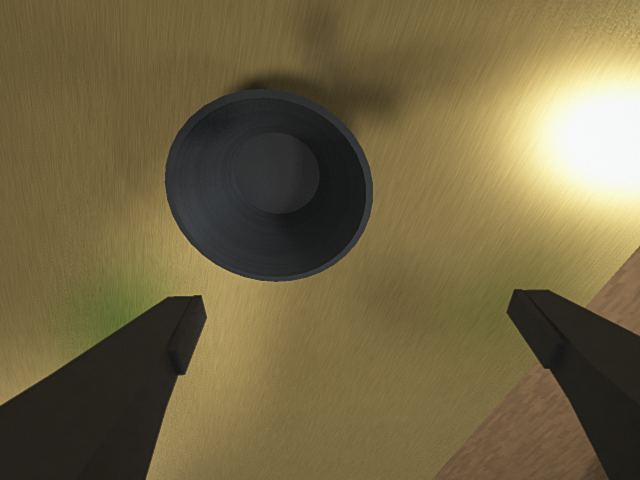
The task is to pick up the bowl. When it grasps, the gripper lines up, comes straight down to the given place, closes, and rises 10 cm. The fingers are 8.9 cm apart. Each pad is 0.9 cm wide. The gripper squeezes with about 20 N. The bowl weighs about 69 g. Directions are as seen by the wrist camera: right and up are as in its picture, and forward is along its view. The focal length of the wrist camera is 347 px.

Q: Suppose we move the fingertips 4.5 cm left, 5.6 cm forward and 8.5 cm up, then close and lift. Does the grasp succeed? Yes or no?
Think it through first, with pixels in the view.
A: Open fingertips: (146, 95) and (342, 91)
Their height above the table: 3.0 cm
Way in: clear.
The fingers overlap it by 0.8 cm from their tips.
They only catch its edge, so the first finger pushes it aside.
Answer: No
